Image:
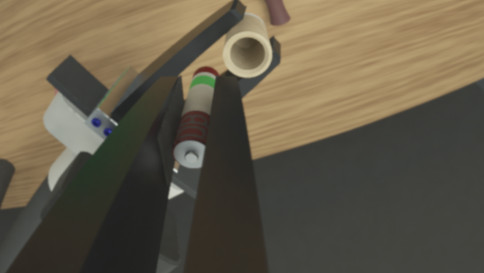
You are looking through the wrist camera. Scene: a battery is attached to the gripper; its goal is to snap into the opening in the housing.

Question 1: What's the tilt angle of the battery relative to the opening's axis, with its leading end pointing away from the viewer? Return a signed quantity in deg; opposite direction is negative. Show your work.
Leading end at (206, 78)
30 mm back along its center line: (197, 124)
If it were straight, that would be at (196, 121)
The difference has a component of 2.2 px away from the viewer
At about 2.8 px/mm, that's 2.2 / 2.8 = 0.8 mm
Its back end leans asin(0.8 / 30) = 2° that way, so its leading end points toward the viewer
So: -2
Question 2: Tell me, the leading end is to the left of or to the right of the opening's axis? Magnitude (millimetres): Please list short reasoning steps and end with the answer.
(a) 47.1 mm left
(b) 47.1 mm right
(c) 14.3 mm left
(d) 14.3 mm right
Leading end at (206, 78), opening at (247, 55)
Gap along the axis ≈ 0.3 mm
Pushed straight in, it lands at (206, 77)
Its miss has a component of 38.2 px to the left
Scale that way ≈ 2.68 px/mm
Offset = 38.2 / 2.68 = 14.3 mm
So: c
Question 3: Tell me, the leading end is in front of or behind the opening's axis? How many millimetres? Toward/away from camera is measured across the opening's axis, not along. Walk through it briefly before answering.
Leading end at (206, 78), opening at (247, 55)
Gap along the axis ≈ 0.3 mm
Pushed straight in, it lands at (206, 77)
Its miss has a component of 27.4 px away from the viewer
Scale that way ≈ 2.47 px/mm
Offset = 27.4 / 2.47 = 11.1 mm
So: 11.1 mm behind
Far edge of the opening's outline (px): (245, 71)
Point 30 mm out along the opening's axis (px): (249, 93)
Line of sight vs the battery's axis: 27 deg
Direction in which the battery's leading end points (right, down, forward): [0.02, -0.46, 0.89]
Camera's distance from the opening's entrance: 11.3 cm
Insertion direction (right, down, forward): [0.03, -0.43, 0.90]
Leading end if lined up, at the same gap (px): (247, 55)
